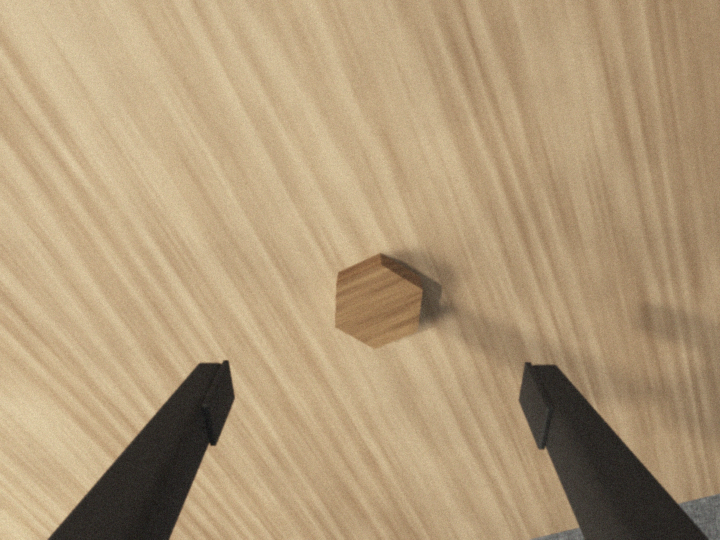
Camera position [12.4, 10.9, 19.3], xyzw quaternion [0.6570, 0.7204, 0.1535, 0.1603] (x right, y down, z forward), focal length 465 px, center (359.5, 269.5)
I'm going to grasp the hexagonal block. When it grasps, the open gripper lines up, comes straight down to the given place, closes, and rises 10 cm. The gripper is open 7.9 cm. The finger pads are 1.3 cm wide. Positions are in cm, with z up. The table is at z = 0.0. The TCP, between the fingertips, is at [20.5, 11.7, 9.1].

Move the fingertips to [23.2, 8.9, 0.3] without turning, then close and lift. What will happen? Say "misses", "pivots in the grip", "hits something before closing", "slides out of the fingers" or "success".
hits something before closing
